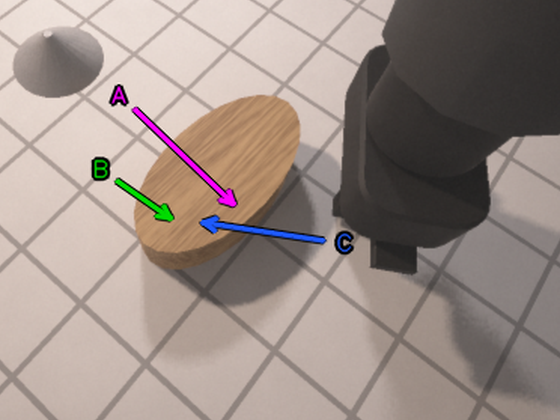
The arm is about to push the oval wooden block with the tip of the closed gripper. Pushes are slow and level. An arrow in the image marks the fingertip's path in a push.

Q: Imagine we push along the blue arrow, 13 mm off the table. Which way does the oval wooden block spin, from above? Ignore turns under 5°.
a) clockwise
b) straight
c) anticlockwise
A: a
